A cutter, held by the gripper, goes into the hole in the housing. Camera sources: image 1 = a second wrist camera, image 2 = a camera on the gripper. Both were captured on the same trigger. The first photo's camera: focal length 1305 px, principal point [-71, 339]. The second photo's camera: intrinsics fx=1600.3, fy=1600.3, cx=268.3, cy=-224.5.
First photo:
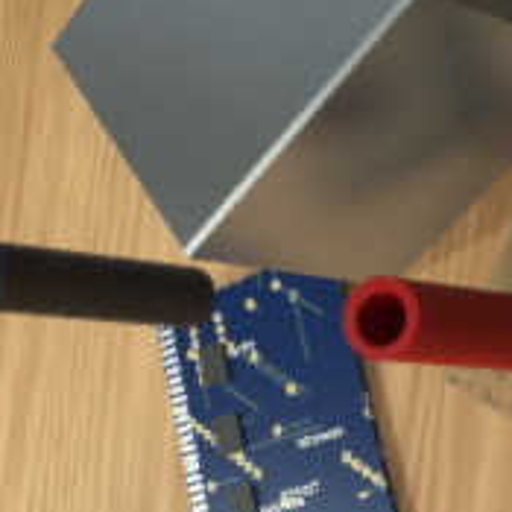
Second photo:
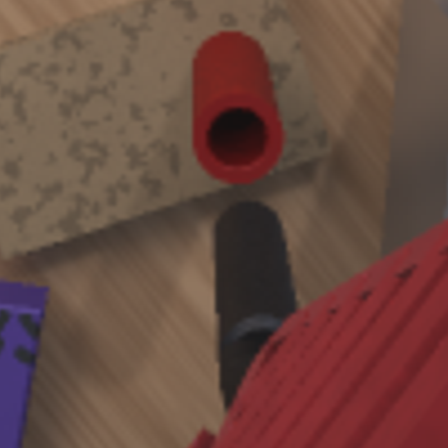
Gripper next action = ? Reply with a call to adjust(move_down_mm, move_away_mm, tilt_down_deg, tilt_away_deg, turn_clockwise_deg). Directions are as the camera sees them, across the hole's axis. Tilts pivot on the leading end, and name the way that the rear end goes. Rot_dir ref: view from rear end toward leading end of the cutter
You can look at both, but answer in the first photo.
adjust(0.0, 0.0, 0, 0, 0)
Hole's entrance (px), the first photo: [380, 318]
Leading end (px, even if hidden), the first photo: [195, 298]
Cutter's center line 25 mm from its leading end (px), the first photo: [35, 281]
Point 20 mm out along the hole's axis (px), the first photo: [285, 307]
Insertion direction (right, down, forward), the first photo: [0.80, 0.05, 0.60]
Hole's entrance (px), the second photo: [238, 138]
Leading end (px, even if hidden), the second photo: [248, 233]
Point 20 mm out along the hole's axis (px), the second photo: [243, 185]
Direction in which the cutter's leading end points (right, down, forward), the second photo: [-0.05, -0.04, 1.00]
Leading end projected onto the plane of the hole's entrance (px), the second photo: [237, 139]
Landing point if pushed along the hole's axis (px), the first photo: [380, 318]
